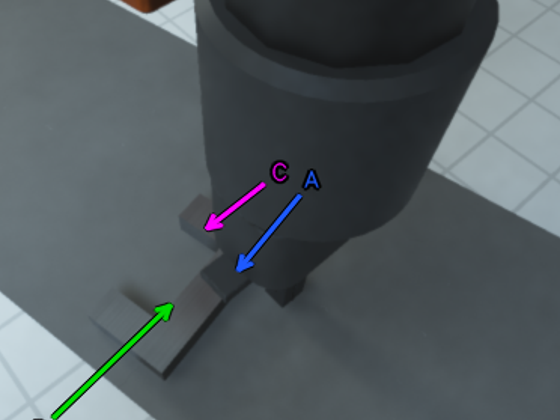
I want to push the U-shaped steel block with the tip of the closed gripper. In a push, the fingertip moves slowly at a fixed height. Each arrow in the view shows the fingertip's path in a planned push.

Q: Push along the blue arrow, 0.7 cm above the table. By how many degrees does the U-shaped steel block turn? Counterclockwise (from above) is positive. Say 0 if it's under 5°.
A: -12
